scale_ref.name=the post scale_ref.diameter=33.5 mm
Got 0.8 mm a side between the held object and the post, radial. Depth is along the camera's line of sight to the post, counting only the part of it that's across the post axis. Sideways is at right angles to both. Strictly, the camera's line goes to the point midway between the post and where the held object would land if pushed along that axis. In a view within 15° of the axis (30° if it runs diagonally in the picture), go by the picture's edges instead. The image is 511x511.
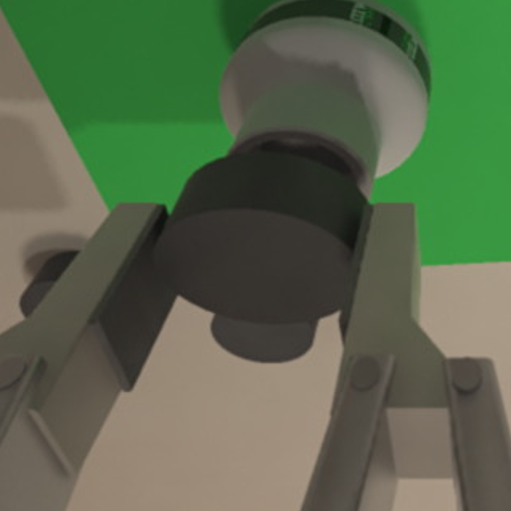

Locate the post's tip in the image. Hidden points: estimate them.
[296, 184]

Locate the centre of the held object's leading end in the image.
[279, 213]

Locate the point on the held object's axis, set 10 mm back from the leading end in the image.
[264, 258]

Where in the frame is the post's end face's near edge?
[315, 134]

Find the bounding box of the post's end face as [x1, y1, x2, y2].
[224, 130, 368, 232]

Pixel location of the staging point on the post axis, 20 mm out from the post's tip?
[267, 264]

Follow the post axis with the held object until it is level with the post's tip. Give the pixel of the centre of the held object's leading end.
[292, 177]

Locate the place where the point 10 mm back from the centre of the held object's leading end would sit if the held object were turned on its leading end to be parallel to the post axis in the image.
[263, 255]

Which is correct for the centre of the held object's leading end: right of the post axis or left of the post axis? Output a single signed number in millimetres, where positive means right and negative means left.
-1.4

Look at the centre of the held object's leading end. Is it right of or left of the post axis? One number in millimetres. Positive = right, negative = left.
-1.4

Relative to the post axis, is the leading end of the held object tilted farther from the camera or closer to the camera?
Closer

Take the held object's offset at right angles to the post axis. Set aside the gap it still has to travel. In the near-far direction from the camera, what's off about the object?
It's too near the camera.

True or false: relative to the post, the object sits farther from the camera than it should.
False

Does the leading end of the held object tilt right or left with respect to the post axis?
Left

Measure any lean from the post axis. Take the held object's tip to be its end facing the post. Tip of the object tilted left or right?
Left
